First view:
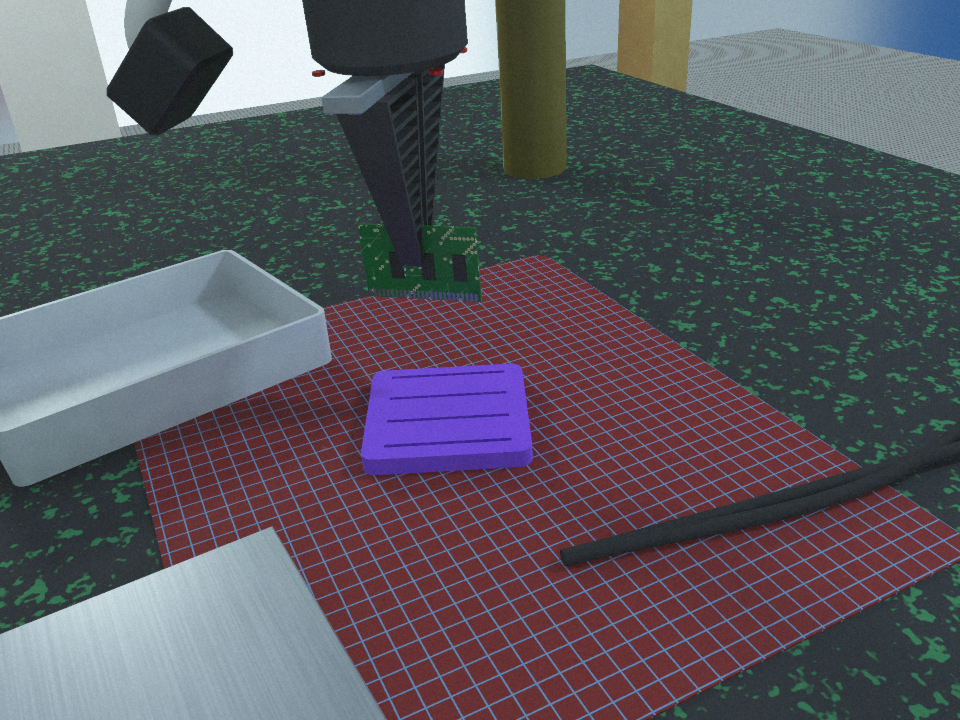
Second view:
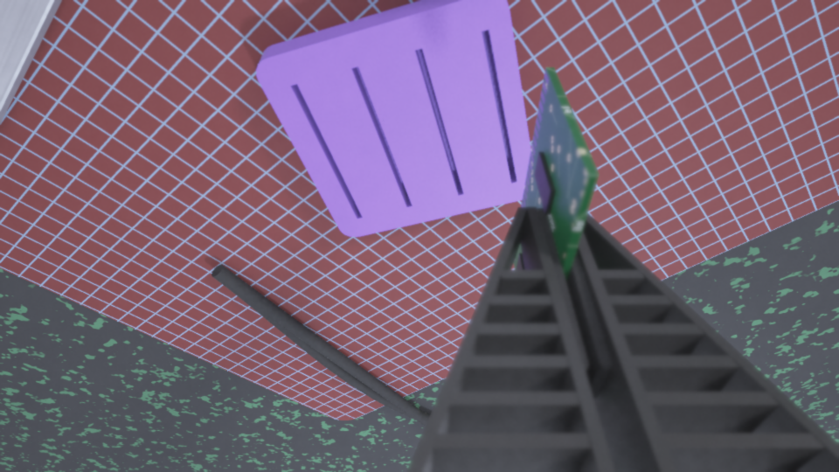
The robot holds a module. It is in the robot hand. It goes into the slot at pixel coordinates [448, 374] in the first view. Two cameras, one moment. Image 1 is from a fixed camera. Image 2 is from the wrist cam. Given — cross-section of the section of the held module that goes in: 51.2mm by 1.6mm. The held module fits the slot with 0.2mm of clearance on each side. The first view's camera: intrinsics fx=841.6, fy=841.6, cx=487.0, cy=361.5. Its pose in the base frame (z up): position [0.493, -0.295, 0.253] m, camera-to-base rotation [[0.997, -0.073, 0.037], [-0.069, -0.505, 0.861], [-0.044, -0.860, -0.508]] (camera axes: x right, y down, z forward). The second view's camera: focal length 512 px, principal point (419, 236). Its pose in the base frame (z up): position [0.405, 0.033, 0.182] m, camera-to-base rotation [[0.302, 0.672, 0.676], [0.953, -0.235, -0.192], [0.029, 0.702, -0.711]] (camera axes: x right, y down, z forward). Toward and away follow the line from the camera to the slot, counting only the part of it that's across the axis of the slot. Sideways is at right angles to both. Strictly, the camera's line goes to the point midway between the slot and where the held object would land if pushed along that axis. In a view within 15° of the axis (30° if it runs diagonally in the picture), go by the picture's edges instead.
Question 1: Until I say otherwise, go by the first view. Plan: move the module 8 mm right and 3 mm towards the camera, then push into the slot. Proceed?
Not yet. Roll the module 15.7 degrees counterclockwise, as seen from its rear end. Then make that move, and push it straight in.
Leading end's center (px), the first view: (424, 298)
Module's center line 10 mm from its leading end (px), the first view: (422, 277)
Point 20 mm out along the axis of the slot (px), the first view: (445, 336)
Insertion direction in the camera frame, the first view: [0.04, 0.86, 0.51]
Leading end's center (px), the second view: (529, 175)
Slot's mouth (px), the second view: (501, 115)
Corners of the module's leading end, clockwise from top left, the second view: (545, 69), (553, 69), (518, 253), (512, 253)
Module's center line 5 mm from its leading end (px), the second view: (533, 189)
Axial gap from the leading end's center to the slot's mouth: 38 mm
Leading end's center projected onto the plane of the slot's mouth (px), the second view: (504, 90)
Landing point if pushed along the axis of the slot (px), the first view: (431, 373)

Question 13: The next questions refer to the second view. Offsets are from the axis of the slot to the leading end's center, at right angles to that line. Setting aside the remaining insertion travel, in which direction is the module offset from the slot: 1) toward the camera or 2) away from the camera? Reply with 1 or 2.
1

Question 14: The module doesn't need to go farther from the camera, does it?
Yes, it does.
